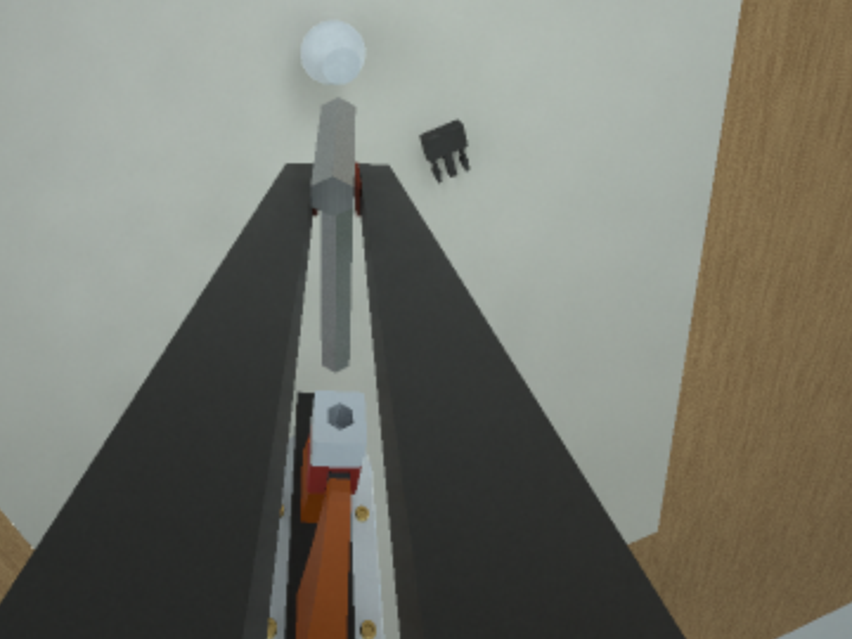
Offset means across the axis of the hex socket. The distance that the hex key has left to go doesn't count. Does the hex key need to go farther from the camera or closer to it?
Farther from the camera, by 4 mm.
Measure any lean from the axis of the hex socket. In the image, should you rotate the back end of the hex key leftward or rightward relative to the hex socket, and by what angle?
Rightward, 6°
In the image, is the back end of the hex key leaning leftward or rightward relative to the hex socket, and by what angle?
Leftward, 6°
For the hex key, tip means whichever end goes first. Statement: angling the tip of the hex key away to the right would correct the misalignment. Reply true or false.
false
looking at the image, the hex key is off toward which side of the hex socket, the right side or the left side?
the left side
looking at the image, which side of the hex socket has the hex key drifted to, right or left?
left
